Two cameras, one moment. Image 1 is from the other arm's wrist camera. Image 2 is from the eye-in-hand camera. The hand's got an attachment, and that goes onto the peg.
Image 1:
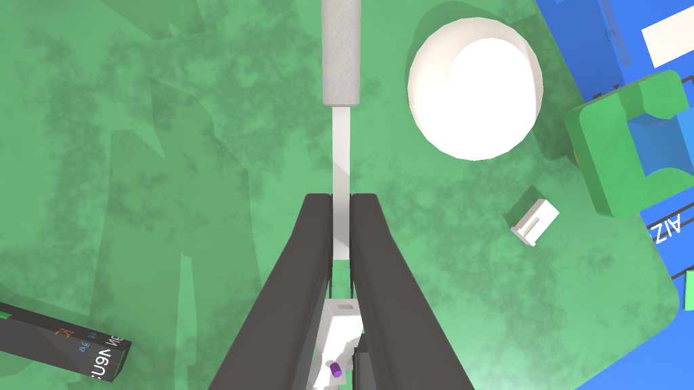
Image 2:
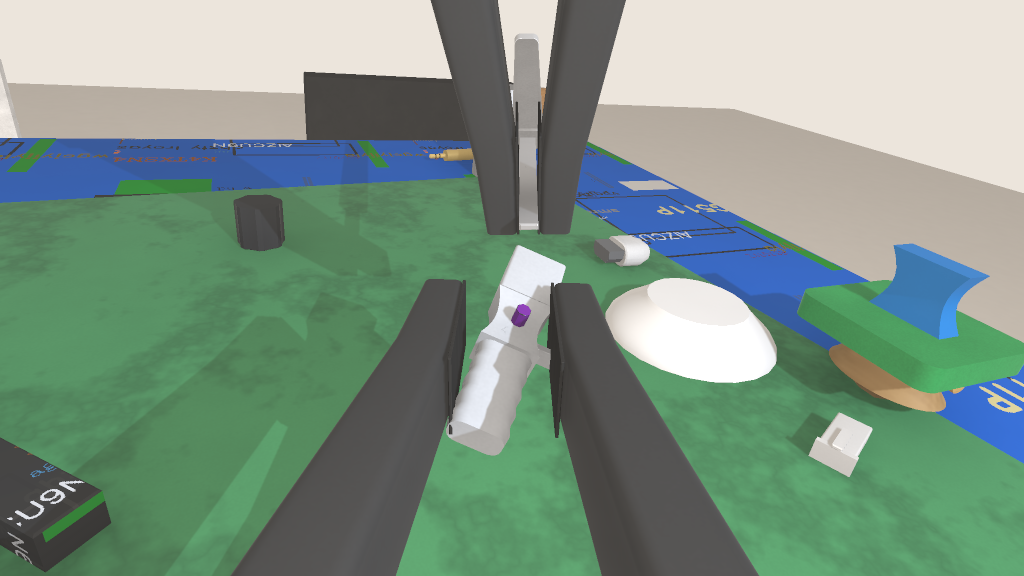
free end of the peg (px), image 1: (341, 259)
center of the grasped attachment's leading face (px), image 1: (345, 306)
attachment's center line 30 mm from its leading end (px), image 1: (327, 372)
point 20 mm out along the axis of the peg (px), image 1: (341, 308)
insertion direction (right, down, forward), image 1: [0.00, -0.95, -0.32]
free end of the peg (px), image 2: (528, 227)
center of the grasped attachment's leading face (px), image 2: (535, 268)
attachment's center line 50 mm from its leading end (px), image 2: (479, 424)
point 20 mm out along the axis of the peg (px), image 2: (529, 272)
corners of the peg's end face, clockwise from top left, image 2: (519, 225), (537, 224), (537, 230), (519, 230)
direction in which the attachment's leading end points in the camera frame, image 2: [0.26, -0.64, 0.73]
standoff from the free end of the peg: 1.9 cm
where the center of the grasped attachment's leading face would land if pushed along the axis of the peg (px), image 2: (534, 225)
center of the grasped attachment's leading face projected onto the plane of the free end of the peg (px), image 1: (345, 260)

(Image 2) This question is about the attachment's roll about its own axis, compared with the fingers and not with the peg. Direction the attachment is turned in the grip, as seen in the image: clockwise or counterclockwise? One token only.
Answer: clockwise

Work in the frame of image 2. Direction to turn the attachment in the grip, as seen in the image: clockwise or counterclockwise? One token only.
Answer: counterclockwise

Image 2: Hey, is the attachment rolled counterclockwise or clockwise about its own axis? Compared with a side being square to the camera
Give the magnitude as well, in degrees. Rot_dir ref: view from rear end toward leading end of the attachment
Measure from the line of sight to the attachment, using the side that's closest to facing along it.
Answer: clockwise, 5.5°

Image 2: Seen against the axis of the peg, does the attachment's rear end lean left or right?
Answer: left

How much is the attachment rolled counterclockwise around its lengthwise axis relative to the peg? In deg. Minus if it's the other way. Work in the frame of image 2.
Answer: -20.2

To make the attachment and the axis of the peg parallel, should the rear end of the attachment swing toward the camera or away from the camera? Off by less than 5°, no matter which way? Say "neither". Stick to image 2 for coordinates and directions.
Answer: neither

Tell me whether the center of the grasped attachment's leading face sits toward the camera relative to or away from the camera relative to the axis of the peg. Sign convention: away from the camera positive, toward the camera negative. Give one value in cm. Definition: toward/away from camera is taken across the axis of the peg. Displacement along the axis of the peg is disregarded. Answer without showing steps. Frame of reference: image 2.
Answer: -0.1

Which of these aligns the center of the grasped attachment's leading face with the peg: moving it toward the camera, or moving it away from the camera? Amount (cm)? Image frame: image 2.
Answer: away, 0.1 cm

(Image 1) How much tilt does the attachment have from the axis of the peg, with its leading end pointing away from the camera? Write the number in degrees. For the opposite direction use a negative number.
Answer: 0.7
